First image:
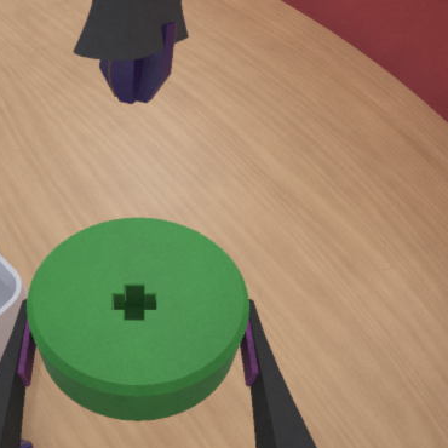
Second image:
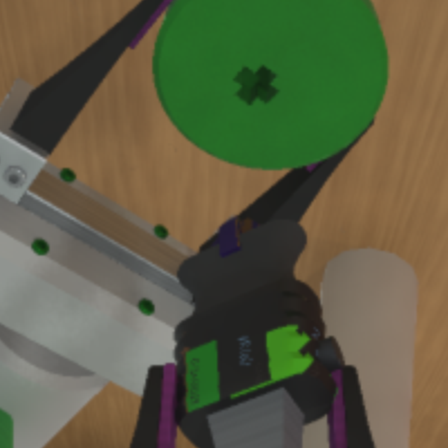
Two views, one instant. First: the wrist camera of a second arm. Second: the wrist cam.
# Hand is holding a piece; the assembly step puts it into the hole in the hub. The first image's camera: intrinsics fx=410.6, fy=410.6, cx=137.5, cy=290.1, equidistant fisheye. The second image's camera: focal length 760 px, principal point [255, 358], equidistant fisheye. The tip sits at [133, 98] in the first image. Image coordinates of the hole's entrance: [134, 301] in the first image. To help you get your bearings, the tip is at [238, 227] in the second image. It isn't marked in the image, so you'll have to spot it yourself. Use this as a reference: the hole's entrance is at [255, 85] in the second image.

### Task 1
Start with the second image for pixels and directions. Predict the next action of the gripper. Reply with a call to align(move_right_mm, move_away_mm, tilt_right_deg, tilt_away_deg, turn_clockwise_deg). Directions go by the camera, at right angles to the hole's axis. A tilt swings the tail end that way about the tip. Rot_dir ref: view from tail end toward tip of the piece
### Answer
align(1.5, -2.5, -6, 1, -25)
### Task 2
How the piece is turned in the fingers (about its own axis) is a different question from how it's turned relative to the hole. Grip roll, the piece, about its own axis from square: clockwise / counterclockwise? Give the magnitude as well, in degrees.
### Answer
counterclockwise, 27°
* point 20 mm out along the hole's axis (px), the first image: [133, 237]
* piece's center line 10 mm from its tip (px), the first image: [138, 28]
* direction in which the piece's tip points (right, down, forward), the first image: [-0.07, 0.68, 0.73]
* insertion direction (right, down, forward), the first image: [0.00, 0.63, 0.78]
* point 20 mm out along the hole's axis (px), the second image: [253, 129]
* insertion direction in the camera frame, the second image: [0.03, -0.73, 0.68]
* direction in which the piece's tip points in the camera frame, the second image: [-0.07, -0.72, 0.69]
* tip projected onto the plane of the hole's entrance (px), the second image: [248, 94]
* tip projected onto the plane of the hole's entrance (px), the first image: [135, 312]
